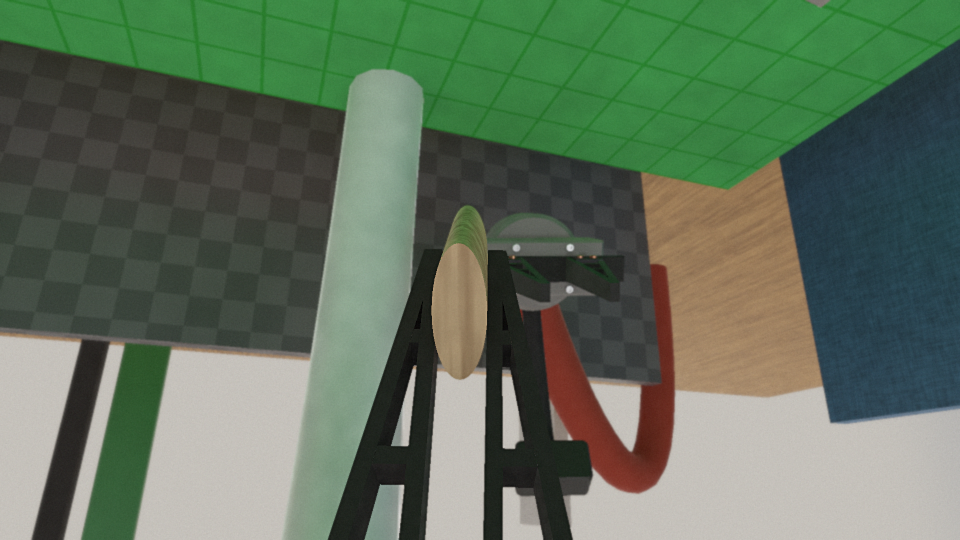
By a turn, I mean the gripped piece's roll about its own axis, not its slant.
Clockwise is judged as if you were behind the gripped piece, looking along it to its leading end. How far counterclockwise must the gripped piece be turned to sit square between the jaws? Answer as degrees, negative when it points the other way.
-0.7

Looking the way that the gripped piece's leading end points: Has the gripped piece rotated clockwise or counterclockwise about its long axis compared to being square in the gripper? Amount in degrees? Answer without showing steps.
counterclockwise, 0.7°
